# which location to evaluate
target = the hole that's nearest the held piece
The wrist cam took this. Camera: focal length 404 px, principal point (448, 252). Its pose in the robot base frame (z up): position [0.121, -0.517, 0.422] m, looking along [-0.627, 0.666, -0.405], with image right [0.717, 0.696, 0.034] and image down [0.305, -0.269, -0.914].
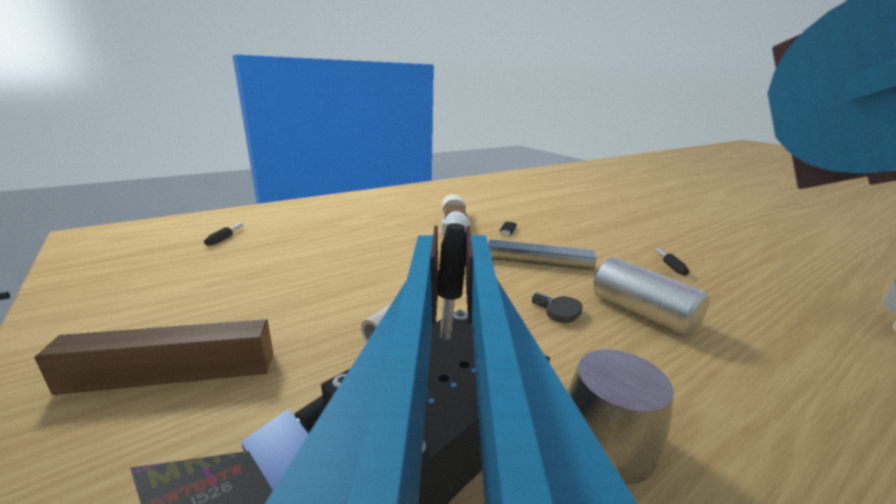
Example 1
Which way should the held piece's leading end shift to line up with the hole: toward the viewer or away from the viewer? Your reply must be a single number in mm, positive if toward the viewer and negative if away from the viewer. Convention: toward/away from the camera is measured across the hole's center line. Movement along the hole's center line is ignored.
3.2
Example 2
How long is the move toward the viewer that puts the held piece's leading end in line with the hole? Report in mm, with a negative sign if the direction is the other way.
3.2
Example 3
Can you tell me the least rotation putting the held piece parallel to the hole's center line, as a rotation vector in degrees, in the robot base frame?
[2, -2, 0]
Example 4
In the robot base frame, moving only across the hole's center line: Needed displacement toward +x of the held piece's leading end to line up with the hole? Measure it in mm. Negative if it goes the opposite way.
2.2
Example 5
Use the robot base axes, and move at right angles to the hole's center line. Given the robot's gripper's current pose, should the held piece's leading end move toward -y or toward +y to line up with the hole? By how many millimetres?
-y, 2.3 mm
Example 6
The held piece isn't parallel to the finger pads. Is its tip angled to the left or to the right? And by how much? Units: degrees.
Left, 5 degrees
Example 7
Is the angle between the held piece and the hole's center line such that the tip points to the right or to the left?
Left
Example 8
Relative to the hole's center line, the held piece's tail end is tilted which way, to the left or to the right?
Right
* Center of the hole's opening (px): (443, 378)
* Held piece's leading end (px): (445, 337)
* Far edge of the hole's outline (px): (444, 374)
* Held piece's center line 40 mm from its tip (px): (455, 232)
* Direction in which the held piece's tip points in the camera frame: [-0.08, 0.91, 0.40]
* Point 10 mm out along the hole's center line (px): (444, 356)
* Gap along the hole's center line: 15.8 mm
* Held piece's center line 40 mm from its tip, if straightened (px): (449, 232)
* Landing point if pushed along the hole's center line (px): (444, 372)
